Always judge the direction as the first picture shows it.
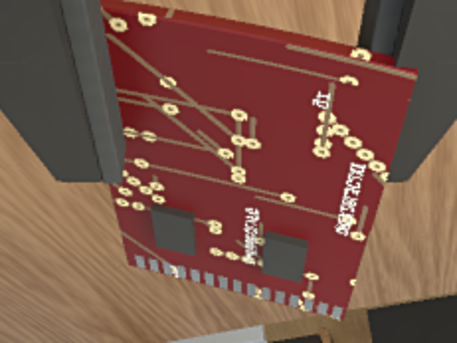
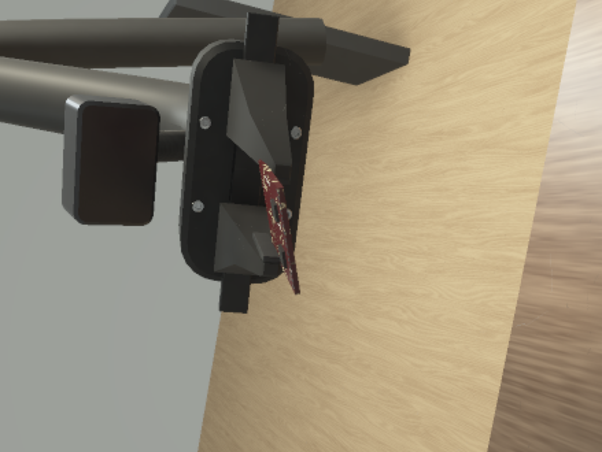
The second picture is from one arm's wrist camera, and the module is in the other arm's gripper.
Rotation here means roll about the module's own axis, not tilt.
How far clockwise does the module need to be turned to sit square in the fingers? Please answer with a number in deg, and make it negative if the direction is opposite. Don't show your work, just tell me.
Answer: -16
